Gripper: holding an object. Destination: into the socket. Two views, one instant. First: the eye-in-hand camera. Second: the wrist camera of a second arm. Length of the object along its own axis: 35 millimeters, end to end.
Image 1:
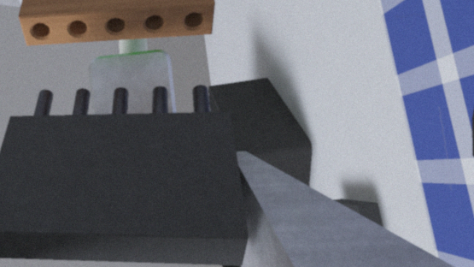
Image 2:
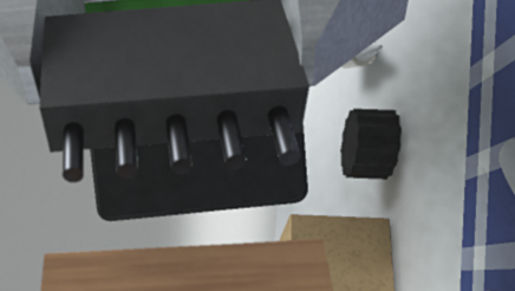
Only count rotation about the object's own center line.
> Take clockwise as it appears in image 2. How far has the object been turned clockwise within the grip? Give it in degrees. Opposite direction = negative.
4

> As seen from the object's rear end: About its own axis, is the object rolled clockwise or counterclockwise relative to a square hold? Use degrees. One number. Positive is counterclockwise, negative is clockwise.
4

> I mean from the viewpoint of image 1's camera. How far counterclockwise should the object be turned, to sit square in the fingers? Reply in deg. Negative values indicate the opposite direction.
-4

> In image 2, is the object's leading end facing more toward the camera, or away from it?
Toward

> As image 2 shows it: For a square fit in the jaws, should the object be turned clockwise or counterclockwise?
Counterclockwise
